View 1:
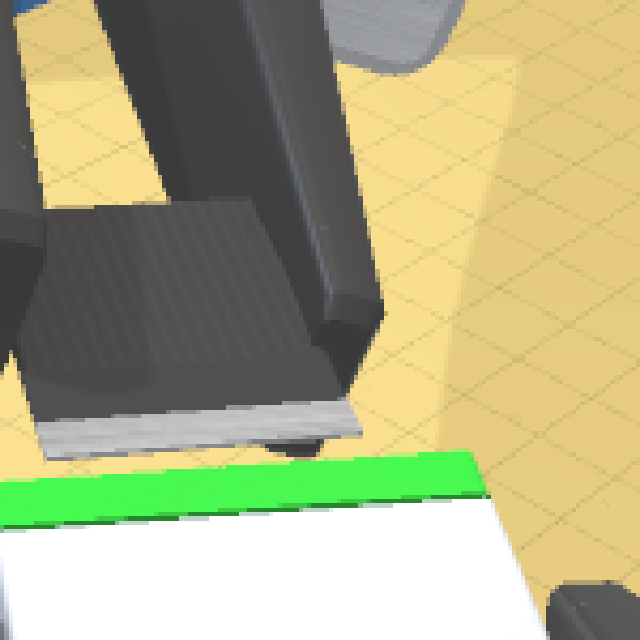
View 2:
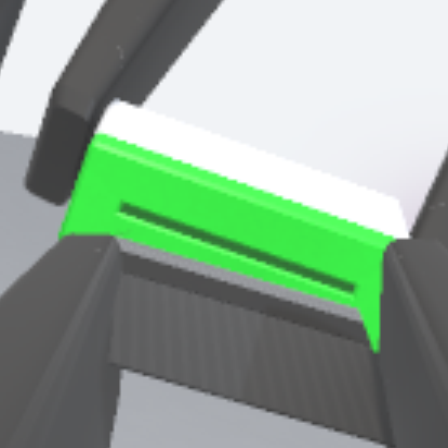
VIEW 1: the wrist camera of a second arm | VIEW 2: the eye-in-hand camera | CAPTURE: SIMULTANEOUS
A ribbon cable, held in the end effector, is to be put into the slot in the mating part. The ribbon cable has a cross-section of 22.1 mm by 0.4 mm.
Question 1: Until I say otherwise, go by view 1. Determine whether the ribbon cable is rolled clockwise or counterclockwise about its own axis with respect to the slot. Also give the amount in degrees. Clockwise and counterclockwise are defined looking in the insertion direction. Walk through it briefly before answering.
Across its leading end, its midline runs from (53, 458) to (356, 434)
Matched to the slot, that would run from (53, 462) to (356, 430)
So it's rolled about 2° counterclockwise
Final answer: counterclockwise, 2°
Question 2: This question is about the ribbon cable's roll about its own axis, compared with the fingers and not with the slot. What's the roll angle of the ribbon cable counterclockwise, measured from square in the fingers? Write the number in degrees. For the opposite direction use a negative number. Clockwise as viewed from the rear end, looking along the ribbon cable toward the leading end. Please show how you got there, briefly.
Across its leading end, its midline runs from (53, 458) to (356, 434)
Square in the fingers, that would run from (61, 419) to (345, 471)
So it's rolled about 17° clockwise
Final answer: -17
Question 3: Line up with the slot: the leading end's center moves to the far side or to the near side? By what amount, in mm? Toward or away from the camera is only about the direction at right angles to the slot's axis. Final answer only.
0.0 mm
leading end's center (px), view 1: (206, 446)
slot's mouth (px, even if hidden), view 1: (230, 524)
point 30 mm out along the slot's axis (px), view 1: (162, 280)
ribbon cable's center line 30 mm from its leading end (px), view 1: (118, 223)
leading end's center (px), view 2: (237, 275)
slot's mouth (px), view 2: (237, 249)
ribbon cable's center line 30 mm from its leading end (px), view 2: (258, 394)
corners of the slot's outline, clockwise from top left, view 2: (123, 204), (354, 286), (350, 295), (119, 213)
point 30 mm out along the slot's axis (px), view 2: (232, 346)
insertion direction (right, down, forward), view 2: [0.02, -0.24, 0.97]
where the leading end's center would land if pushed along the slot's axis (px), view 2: (238, 250)
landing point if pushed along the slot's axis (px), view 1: (228, 524)
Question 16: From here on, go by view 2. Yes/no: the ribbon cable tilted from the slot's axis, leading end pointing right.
no
